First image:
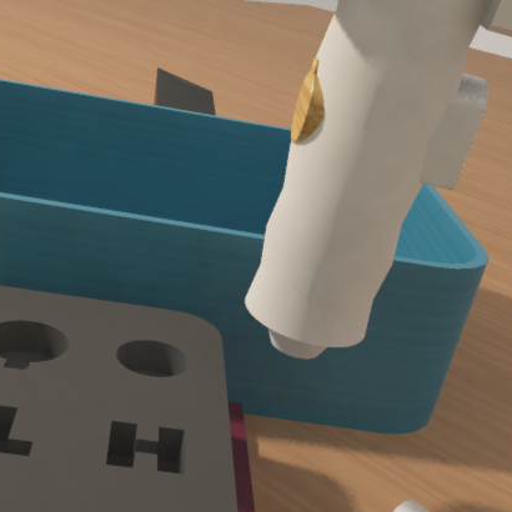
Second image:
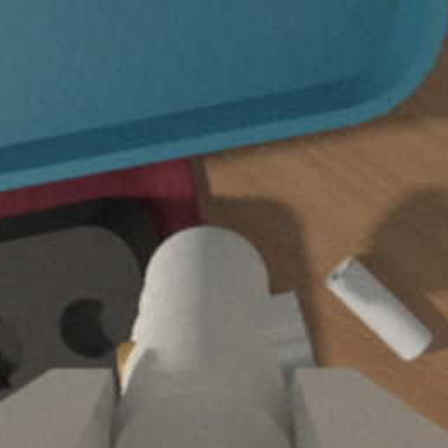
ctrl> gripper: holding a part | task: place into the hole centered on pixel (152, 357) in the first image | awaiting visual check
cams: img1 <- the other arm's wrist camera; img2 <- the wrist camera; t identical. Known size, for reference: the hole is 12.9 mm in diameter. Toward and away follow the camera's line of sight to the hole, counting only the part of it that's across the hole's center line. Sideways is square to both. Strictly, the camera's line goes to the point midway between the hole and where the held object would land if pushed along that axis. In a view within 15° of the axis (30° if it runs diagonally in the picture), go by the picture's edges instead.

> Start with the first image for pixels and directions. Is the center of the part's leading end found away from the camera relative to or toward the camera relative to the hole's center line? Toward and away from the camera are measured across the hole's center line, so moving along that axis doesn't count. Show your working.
The first image: leading end at (294, 345), hole at (152, 357)
The second image: leading end at (207, 276), hole at (90, 329)
Let g be the gap along the axis, d the offset away from the first image's camera, and s the offset to the right in the first image
s ≈ 24.6 mm
In the first image it looks 6.3 mm out along the axis: 0.87 g + 0.48 d - 0.05 s = 6.3
In the second image it looks -19.3 mm out along the axis: 0.43 g - 0.75 d - 0.51 s = -19.3
Solving: g = 2.8 mm, d = 10.6 mm
Answer: away

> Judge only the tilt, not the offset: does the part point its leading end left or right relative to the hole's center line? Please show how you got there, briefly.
Leading end at (294, 345)
50 mm back along its center line: (388, 68)
If it were straight, that would be at (366, 63)
The difference has a component of 22.3 px right
At about 6.49 px/mm, that's 22.3 / 6.49 = 3.4 mm
Its rear end leans asin(3.4 / 50) = 4° that way, so its leading end points left
Answer: left
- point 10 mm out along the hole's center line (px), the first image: (160, 306)
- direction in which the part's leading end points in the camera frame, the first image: [-0.23, 0.84, 0.49]
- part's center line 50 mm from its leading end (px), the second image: (204, 392)
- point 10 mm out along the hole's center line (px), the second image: (79, 348)
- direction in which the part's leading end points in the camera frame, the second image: [-0.01, -0.48, 0.88]
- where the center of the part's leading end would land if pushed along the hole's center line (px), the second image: (208, 272)
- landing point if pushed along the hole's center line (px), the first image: (291, 358)
